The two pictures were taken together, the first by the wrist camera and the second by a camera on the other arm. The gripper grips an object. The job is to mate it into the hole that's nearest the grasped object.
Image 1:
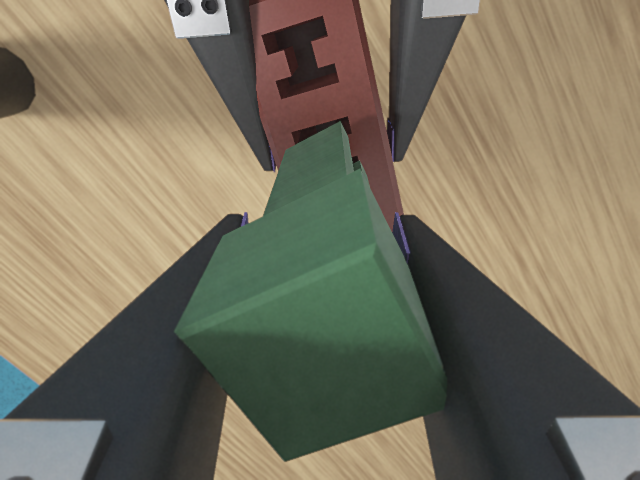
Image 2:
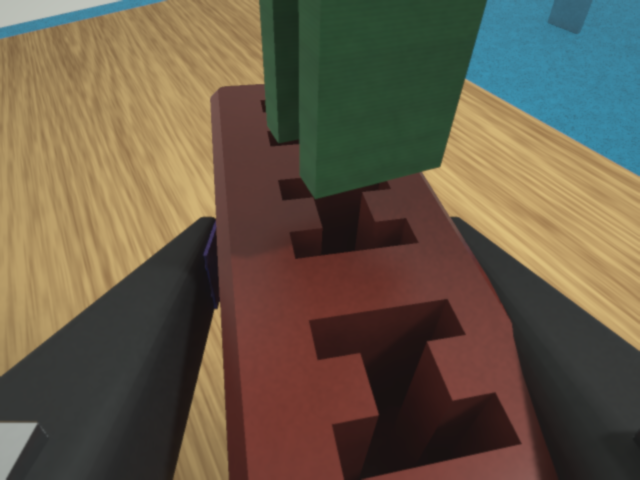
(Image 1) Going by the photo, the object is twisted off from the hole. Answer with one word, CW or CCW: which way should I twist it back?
CW
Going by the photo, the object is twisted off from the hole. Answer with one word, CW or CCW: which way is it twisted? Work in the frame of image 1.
CCW
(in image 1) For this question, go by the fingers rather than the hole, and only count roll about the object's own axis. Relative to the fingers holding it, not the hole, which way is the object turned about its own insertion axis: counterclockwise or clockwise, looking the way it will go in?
Counterclockwise
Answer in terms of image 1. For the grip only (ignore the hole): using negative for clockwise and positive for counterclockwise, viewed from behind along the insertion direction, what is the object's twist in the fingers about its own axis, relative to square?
28°
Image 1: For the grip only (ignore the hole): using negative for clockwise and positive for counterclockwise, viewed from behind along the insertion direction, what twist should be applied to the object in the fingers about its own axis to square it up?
-28°
